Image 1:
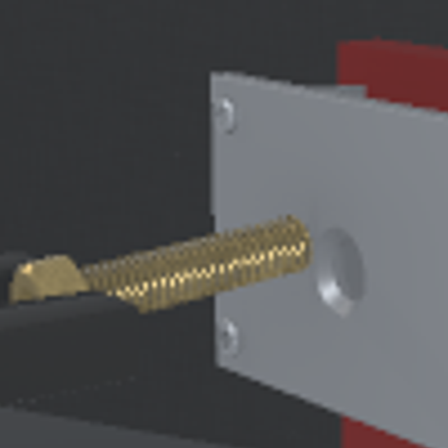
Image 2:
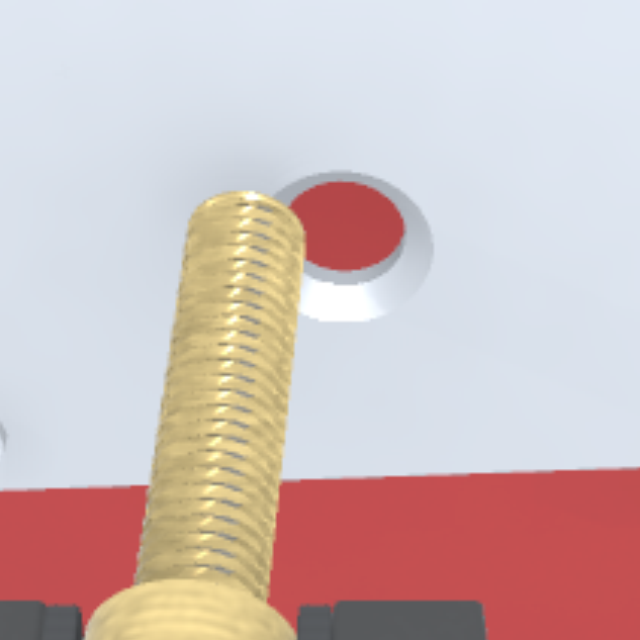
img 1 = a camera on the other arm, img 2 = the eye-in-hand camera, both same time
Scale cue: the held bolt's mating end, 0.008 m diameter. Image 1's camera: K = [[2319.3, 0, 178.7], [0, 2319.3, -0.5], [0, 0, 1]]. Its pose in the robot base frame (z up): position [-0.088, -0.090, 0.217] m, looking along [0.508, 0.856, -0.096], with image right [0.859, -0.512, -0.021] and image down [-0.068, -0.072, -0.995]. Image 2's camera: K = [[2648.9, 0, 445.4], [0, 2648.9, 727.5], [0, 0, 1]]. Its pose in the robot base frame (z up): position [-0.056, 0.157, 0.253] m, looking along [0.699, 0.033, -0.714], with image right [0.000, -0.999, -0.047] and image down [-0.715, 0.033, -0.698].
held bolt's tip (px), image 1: [298, 242]
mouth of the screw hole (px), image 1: [339, 271]
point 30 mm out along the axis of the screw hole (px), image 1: [150, 300]
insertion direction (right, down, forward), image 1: [0.86, -0.07, 0.51]
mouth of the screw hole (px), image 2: [342, 248]
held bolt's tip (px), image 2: [246, 234]
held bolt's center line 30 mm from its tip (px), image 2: [202, 579]
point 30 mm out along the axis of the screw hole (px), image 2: [328, 548]
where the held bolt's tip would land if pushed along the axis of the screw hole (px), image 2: [248, 210]
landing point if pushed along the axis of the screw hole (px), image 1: [314, 240]

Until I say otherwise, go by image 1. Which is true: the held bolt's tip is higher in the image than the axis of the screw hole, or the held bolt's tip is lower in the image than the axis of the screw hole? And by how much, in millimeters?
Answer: higher, 4.7 mm

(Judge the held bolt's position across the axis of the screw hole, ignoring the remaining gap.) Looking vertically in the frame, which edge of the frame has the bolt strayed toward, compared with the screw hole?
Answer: The top edge

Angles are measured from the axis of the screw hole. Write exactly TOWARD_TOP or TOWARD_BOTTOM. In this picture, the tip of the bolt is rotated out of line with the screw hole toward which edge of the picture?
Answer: TOWARD_TOP

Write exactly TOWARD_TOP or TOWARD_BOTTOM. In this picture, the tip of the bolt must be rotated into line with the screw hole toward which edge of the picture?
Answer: TOWARD_BOTTOM

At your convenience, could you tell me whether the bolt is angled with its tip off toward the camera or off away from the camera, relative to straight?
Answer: Toward

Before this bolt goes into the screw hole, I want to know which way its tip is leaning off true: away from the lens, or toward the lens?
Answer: Toward the lens

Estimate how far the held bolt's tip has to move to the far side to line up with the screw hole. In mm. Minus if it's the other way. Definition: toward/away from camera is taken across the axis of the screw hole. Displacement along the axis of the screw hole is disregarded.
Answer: -4.9

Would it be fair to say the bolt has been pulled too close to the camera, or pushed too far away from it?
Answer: pushed

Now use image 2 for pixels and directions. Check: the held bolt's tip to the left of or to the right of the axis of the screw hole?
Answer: left

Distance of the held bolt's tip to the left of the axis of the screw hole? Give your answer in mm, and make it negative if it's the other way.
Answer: 6.3

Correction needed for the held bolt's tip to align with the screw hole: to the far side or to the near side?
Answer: far side
